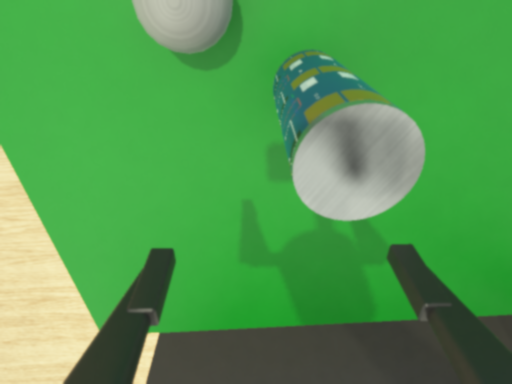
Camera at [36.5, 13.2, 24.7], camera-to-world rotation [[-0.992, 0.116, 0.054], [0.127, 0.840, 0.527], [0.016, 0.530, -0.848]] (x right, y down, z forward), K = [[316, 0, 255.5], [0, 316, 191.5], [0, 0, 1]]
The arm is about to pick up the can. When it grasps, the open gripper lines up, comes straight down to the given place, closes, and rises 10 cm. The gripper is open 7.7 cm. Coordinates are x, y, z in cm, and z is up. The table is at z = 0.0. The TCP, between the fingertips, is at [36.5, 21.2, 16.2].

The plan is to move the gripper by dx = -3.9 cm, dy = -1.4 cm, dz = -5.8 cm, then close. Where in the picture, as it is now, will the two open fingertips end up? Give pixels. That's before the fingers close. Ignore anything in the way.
[270, 141] and [428, 139]

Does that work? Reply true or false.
true

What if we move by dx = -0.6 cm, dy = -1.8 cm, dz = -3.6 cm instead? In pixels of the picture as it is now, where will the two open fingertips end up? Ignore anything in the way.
[195, 162] and [374, 160]

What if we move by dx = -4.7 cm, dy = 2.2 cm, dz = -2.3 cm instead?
[300, 243] and [469, 240]
